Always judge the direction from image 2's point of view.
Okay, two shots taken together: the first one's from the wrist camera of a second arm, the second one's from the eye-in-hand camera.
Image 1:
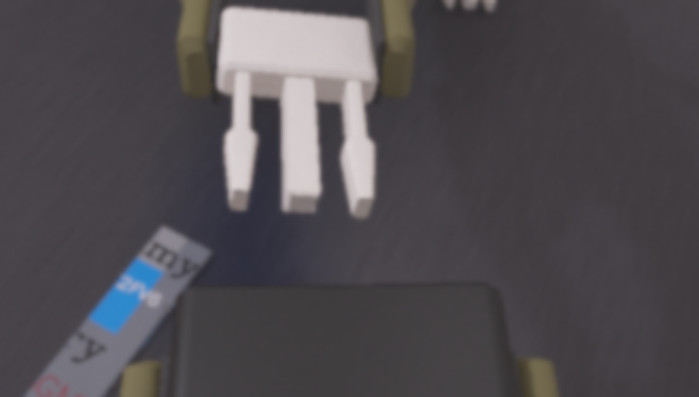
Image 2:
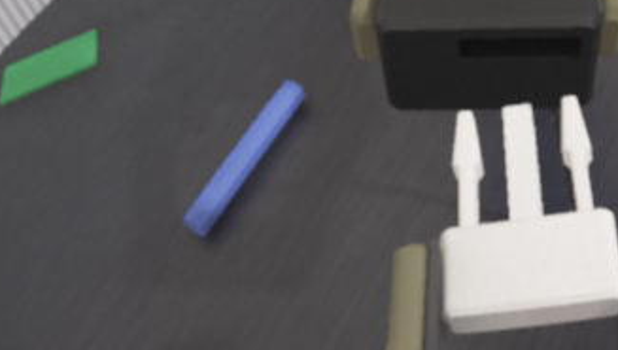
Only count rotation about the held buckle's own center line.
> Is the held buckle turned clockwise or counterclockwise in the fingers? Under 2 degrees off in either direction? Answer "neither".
counterclockwise

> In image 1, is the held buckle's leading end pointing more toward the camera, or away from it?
toward
